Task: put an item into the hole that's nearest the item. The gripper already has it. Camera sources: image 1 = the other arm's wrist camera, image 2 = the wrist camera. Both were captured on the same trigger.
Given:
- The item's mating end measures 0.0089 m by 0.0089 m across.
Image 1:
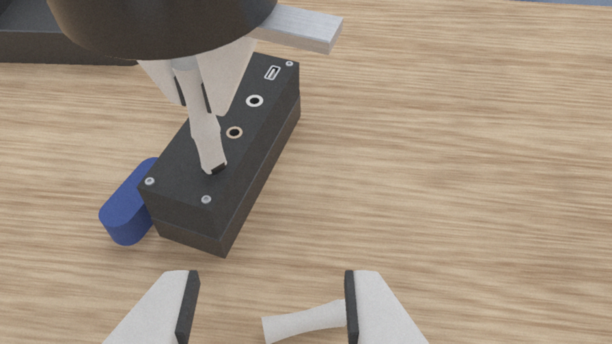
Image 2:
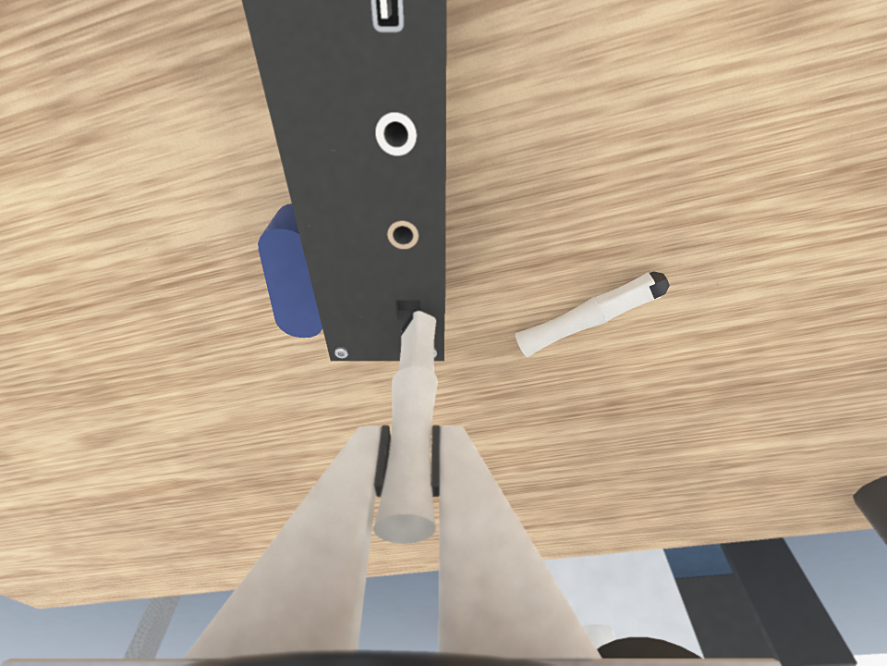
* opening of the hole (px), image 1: [211, 168]
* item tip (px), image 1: [215, 170]
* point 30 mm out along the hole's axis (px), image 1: [202, 132]
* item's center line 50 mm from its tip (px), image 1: [199, 107]
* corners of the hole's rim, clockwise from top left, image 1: [208, 160], [222, 164], [214, 176], [200, 172]
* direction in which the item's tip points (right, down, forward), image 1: [0.00, 0.62, 0.79]
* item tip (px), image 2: [419, 316]
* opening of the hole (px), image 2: [408, 310]
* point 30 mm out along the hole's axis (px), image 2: [402, 368]
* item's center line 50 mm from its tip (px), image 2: [411, 428]
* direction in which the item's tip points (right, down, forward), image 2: [0.00, -0.66, 0.76]
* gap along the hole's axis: 2 mm
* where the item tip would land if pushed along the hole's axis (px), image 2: [419, 313]
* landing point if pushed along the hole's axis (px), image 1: [216, 172]

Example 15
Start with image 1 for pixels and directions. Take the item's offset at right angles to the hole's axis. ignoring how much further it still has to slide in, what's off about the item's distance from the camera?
it's too close

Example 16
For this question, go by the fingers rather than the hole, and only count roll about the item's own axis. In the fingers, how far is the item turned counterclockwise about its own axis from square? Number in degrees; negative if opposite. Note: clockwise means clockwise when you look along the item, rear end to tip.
-30

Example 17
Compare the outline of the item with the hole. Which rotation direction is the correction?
Counterclockwise

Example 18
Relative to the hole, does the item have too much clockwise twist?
Yes.

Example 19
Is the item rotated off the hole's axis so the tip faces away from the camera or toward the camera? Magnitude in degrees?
0°

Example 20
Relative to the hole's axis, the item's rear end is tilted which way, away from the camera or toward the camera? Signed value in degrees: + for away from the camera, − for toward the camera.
0
